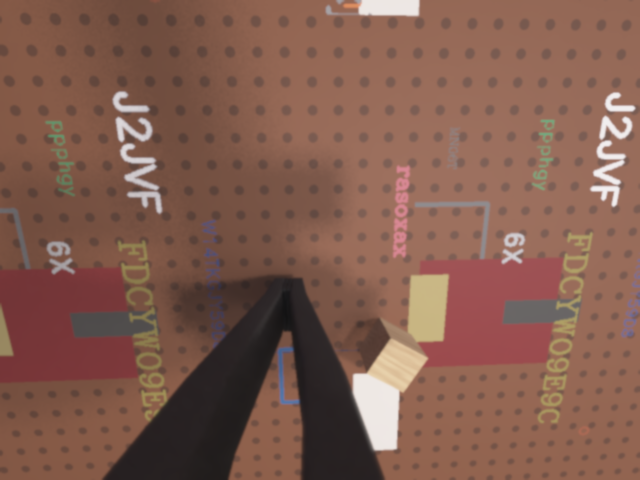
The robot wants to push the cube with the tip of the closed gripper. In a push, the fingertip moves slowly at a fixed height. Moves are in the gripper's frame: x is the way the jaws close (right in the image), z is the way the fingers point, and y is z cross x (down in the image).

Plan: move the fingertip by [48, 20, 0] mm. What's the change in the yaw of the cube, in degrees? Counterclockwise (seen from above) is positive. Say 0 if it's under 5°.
-23

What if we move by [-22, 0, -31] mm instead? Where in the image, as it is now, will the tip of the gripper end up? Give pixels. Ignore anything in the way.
[225, 331]
